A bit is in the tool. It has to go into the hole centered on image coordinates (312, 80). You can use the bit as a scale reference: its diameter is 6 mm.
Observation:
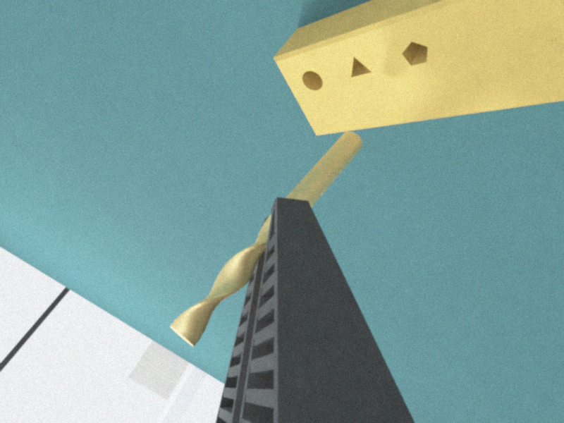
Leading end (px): (353, 139)
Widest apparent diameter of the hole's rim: 23 px
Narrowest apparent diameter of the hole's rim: 17 px
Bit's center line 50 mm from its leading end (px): (230, 280)
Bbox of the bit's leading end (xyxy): [345, 132, 361, 147]
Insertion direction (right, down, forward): [0.44, -0.75, 0.49]
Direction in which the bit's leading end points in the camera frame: [0.59, -0.66, 0.47]
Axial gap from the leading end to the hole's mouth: 1.9 cm
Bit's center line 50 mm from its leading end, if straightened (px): (265, 303)
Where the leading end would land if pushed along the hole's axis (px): (377, 95)

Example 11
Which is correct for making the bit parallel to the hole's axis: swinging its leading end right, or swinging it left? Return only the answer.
Left

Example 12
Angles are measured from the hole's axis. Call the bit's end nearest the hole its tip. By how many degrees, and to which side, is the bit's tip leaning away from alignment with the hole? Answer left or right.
9.6 degrees, right

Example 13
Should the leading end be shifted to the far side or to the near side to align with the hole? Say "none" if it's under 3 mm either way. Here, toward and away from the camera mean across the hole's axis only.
Far side

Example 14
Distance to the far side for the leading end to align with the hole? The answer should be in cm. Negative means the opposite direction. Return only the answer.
0.8
